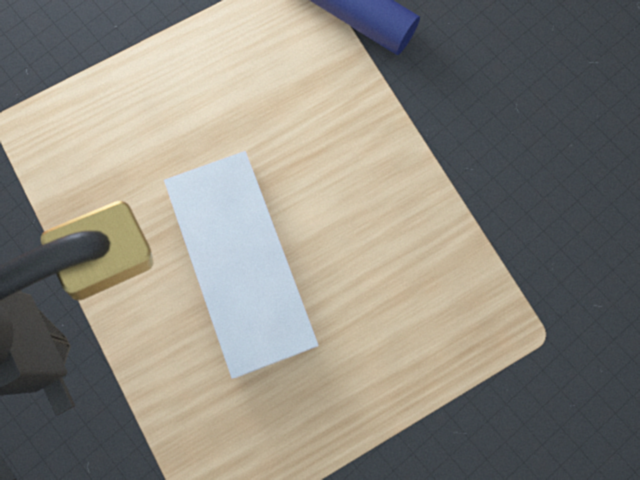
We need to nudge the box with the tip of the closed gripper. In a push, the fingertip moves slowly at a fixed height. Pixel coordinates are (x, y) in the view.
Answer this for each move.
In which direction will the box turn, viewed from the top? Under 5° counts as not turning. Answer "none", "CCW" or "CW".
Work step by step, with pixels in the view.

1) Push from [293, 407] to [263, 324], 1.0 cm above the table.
Center of mass: [241, 263]
The line of the push goes through the center of mass.
That leaves almost no lever to turn it.
Answer: none
